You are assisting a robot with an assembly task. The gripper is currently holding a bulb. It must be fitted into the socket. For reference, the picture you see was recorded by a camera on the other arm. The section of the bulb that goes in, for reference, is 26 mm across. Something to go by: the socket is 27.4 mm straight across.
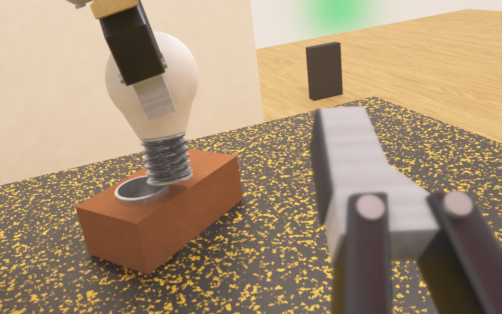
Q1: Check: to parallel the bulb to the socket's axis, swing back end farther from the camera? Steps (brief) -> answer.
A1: Bottom at (170, 179)
30 mm back along its center line: (161, 126)
If it were straight, that would be at (160, 128)
The difference has a component of 3.3 px farther from the camera
At about 0.57 px/mm, that's 3.3 / 0.57 = 5.8 mm
Its back end leans asin(5.8 / 30) = 11° that way, so its bottom points closer to the camera
Final answer: no
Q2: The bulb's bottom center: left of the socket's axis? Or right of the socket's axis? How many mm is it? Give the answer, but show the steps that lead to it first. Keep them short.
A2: Bottom at (170, 179), socket at (141, 186)
Gap along the axis ≈ 4.3 mm
Pushed straight in, it lands at (172, 186)
Its miss has a component of 29.5 px right
Scale that way ≈ 1.82 px/mm
Offset = 29.5 / 1.82 = 16.2 mm
Final answer: 16.2 mm right
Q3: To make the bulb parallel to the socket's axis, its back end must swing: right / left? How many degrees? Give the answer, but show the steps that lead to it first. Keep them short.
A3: Bottom at (170, 179)
30 mm back along its center line: (161, 126)
If it were straight, that would be at (160, 128)
The difference has a component of 1.6 px right
At about 1.9 px/mm, that's 1.6 / 1.9 = 0.8 mm
Its back end leans asin(0.8 / 30) = 2° that way, so its bottom points left
Final answer: 2 degrees left
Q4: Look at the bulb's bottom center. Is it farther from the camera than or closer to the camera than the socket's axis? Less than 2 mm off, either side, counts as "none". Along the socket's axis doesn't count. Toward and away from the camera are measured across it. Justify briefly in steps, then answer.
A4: Bottom at (170, 179), socket at (141, 186)
Gap along the axis ≈ 4.3 mm
Pushed straight in, it lands at (172, 186)
Its miss has a component of 6.7 px closer to the camera
Scale that way ≈ 0.73 px/mm
Offset = 6.7 / 0.73 = 9.2 mm
Final answer: closer
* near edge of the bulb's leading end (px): (172, 184)
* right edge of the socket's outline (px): (165, 181)
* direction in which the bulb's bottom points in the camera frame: [0.14, 0.97, 0.20]
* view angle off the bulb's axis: 77 degrees
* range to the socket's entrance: 28.2 cm
